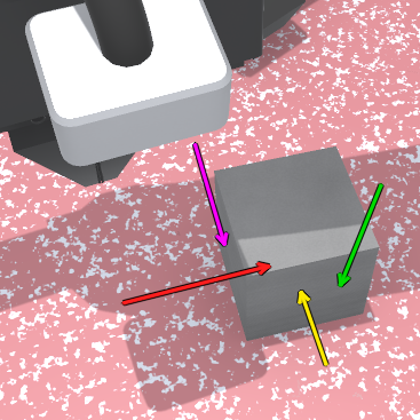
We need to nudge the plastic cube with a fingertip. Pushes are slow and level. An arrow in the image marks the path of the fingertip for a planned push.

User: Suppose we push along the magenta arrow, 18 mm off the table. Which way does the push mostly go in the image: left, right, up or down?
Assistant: down

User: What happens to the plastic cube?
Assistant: It slides, and turns counterclockwise by about 15° (seen from above).
